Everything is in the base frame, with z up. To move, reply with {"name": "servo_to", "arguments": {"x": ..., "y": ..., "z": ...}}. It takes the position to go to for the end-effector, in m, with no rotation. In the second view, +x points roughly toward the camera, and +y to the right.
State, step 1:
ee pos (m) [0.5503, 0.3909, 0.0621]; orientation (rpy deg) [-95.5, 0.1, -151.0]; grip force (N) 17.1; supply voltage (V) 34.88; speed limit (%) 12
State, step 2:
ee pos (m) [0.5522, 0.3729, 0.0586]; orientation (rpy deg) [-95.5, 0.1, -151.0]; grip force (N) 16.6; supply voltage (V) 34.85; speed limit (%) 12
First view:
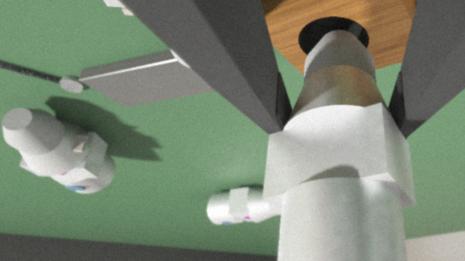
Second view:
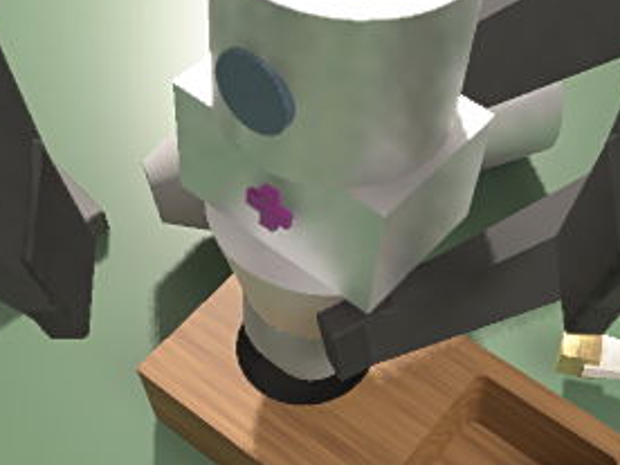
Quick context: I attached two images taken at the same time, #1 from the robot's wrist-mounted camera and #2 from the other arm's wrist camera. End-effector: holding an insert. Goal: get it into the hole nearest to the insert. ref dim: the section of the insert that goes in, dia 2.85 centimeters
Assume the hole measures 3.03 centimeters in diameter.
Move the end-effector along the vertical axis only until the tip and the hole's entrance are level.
{"name": "servo_to", "arguments": {"x": 0.5522, "y": 0.3729, "z": 0.0574}}
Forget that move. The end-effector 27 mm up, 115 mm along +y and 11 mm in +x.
{"name": "servo_to", "arguments": {"x": 0.5632, "y": 0.4879, "z": 0.0856}}
